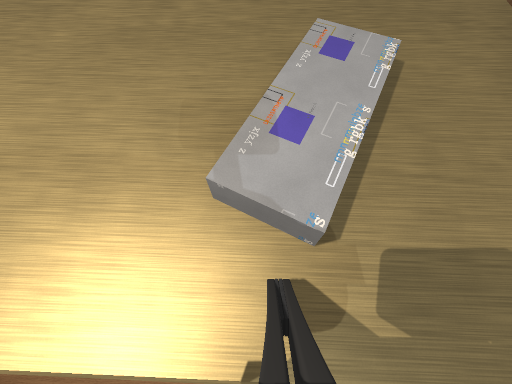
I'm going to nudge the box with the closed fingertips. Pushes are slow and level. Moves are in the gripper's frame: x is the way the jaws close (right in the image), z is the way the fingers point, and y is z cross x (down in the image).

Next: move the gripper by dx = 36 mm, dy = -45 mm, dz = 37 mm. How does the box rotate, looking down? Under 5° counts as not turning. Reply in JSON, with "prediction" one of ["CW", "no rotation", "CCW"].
{"prediction": "CCW"}

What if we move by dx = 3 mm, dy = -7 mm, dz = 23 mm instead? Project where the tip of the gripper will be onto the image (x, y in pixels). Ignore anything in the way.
(280, 251)

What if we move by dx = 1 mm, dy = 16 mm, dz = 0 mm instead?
(279, 314)

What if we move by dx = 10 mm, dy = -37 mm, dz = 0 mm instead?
(299, 214)

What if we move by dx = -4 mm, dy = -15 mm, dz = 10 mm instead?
(268, 248)
